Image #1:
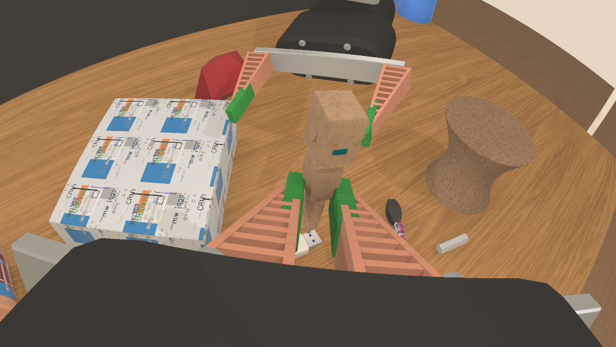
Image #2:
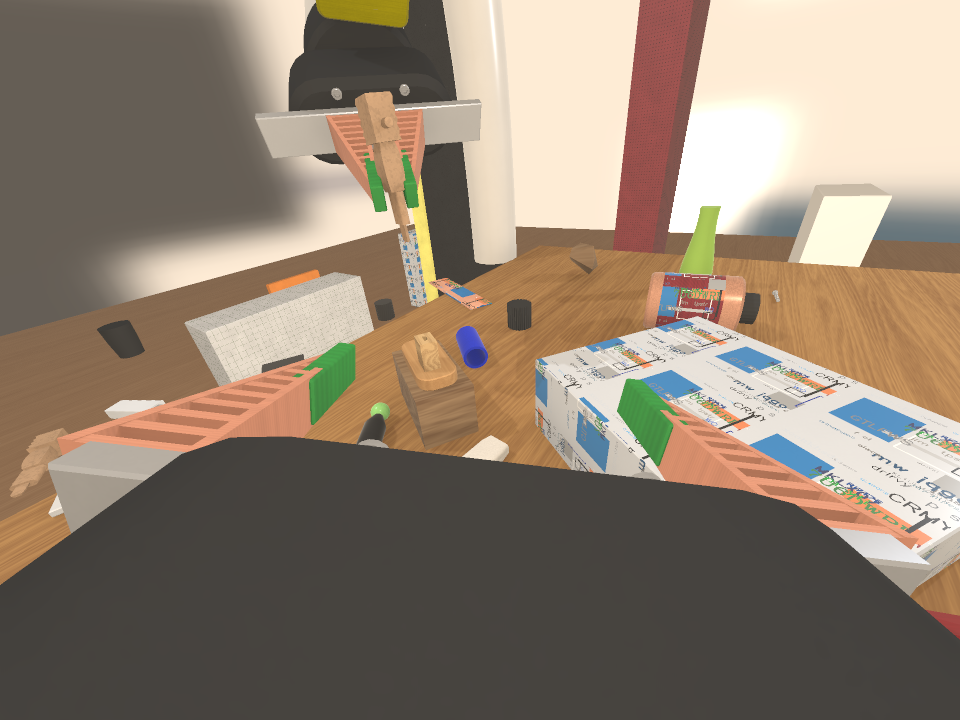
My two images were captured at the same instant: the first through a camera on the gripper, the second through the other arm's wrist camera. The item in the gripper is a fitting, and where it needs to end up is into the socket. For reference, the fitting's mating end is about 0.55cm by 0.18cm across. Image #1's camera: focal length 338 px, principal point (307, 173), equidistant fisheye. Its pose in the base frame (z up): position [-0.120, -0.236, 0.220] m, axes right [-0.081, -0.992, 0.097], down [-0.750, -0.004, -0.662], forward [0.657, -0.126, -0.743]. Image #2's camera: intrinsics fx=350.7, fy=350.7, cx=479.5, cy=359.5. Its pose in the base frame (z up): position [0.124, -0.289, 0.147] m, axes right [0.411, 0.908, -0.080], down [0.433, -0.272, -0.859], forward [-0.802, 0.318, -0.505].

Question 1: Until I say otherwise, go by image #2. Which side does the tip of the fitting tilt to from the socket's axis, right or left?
Right

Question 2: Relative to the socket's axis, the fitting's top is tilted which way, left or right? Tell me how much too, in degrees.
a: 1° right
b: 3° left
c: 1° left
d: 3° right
b

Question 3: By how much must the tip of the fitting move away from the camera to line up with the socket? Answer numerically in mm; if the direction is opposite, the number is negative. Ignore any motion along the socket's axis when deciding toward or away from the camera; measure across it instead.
0
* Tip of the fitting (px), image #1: (305, 229)
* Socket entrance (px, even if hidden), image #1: (295, 284)
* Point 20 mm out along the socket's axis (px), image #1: (298, 267)
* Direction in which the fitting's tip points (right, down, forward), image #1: [-0.16, 0.66, 0.74]
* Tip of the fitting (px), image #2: (407, 241)
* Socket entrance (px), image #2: (424, 338)
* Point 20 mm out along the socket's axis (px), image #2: (418, 305)
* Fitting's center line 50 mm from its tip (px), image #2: (377, 118)
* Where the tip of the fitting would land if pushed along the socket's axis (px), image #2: (424, 338)
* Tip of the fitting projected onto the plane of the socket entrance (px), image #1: (295, 284)

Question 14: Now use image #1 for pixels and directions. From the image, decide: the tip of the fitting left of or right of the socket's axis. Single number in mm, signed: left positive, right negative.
0
